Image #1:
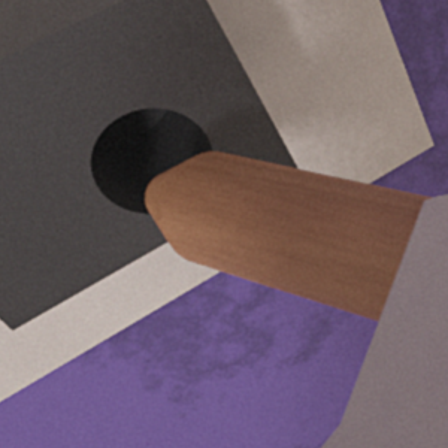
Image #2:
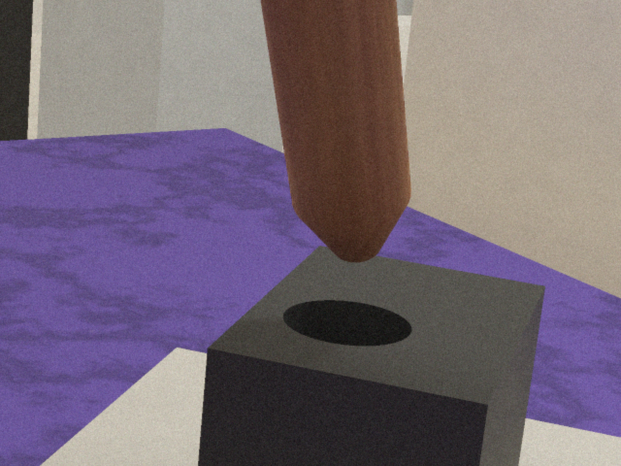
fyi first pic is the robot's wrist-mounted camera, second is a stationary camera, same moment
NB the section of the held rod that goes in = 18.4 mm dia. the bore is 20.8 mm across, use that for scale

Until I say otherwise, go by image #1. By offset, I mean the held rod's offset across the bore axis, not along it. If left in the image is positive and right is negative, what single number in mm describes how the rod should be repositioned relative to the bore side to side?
-0.8 mm

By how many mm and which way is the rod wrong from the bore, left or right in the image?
0.8 mm left

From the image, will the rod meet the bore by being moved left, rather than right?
No

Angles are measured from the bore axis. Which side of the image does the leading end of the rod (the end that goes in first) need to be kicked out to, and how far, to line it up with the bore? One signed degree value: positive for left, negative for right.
-29.4°
